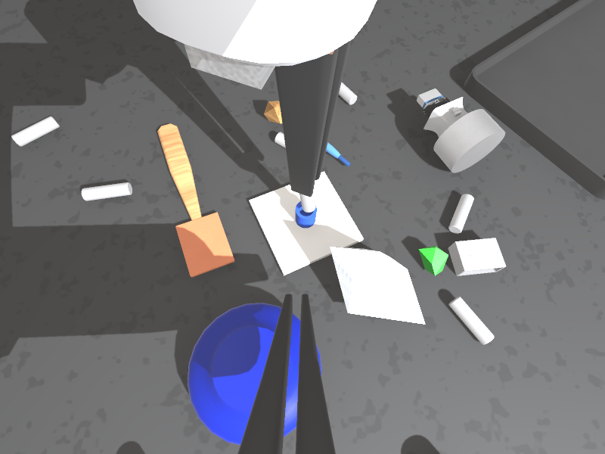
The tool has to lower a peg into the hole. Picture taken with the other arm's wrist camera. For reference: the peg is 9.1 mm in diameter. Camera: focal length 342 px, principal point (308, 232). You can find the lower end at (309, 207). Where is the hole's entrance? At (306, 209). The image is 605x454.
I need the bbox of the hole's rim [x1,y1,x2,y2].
[299, 203, 313, 215]

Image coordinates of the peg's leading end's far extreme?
(309, 202)

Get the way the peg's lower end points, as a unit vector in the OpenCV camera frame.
[0.10, 0.51, 0.85]

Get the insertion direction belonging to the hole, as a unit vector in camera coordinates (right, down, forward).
[-0.05, 0.41, 0.91]

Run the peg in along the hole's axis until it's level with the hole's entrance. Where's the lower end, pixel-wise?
(308, 210)

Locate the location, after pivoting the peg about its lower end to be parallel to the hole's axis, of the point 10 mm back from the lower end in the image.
(309, 199)

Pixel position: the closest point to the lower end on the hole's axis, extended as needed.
(306, 206)

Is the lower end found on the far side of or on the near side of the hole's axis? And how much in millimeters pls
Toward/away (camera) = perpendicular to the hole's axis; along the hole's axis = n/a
0.6 mm to the near side

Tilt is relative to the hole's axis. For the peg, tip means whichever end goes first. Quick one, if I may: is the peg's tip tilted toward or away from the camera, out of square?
Toward

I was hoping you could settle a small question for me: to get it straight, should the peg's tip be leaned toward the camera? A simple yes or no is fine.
No
